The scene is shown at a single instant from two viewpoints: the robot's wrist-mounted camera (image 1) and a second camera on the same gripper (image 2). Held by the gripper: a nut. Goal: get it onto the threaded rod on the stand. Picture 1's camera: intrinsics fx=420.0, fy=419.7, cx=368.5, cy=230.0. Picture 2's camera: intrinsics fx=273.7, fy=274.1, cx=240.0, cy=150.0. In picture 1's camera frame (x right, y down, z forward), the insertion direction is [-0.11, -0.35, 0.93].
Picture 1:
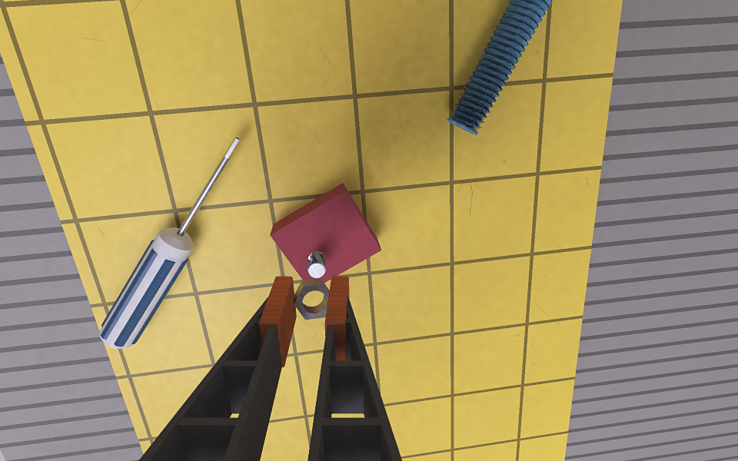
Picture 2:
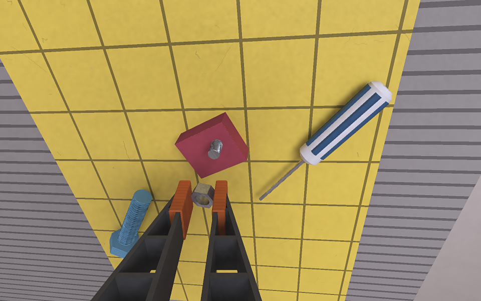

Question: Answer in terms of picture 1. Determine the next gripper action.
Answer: Swing the nut's rear end 8° to the left and 9° further from the camera, pivoting on its leading end. Move the nut 2 mm to the right and 4 mm further from the camera. Then guide it straight on.

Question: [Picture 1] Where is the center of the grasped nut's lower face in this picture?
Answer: [312, 295]

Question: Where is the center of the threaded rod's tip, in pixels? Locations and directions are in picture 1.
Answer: [316, 270]

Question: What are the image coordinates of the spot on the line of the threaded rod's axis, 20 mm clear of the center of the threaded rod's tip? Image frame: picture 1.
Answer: [316, 292]

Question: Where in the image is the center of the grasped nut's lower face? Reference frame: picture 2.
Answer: [206, 191]

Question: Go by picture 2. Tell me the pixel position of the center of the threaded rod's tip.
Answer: [213, 154]

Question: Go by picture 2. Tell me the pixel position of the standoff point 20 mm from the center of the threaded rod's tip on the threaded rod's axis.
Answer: [207, 173]

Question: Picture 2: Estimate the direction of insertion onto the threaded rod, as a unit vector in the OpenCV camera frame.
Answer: [0.11, -0.55, 0.83]

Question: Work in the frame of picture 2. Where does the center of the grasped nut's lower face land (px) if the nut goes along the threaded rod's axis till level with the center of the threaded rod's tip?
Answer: [215, 160]

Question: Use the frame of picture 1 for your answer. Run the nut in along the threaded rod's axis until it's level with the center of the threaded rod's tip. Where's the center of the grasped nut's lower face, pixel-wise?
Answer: [313, 261]
